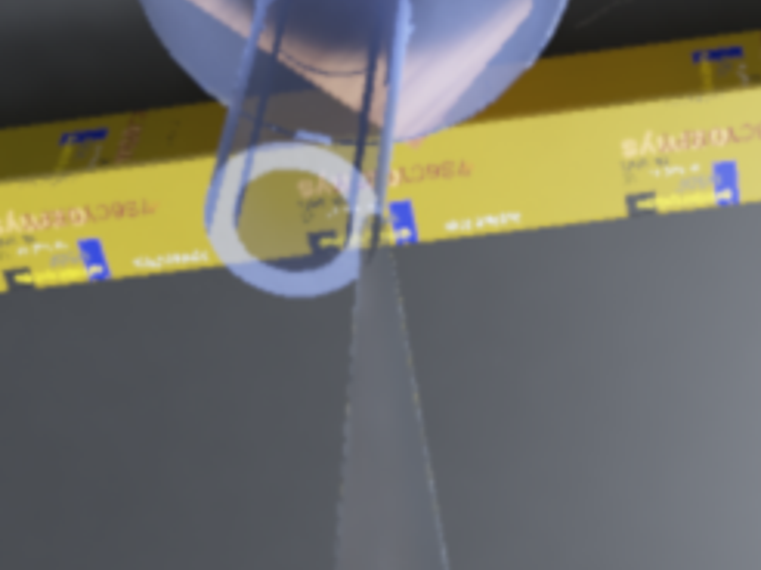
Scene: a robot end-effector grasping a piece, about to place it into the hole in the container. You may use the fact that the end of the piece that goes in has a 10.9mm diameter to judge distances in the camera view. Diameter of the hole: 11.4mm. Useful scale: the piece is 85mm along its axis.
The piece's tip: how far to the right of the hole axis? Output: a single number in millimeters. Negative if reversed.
7.3
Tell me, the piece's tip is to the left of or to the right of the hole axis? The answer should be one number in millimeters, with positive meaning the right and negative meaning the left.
7.3
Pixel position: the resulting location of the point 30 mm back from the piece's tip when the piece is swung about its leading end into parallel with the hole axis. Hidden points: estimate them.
(346, 425)
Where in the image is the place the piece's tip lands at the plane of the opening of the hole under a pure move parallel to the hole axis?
(381, 166)
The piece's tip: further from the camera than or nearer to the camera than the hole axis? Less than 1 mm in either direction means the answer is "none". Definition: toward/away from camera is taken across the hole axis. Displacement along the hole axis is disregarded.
Nearer
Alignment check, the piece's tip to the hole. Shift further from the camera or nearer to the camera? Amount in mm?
Further, 7.5 mm
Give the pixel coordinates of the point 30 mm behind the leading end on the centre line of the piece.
(388, 513)
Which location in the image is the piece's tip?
(373, 221)
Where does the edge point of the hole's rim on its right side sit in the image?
(352, 231)
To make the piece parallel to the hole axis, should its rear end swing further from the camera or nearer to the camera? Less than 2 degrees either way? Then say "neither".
Nearer
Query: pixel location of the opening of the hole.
(292, 221)
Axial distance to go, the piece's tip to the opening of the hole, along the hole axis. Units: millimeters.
9.7 mm
